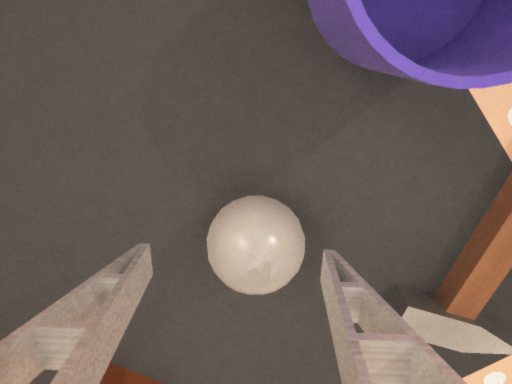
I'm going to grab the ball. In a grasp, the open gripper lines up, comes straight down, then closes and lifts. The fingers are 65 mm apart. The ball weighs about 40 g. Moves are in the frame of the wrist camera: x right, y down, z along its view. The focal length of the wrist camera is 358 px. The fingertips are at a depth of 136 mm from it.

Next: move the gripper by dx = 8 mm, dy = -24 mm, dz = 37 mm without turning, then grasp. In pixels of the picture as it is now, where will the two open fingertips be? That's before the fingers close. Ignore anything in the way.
(191, 195) and (325, 199)

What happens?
It slips out as the fingers close.

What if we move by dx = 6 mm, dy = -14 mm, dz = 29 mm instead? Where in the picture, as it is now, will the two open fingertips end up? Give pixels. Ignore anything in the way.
(182, 217) and (323, 222)

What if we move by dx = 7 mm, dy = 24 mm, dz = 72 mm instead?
(200, 276) and (311, 280)

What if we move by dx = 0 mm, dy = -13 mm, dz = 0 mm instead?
(151, 223) and (321, 229)

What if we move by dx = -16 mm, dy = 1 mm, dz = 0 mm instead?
(109, 262) and (280, 268)
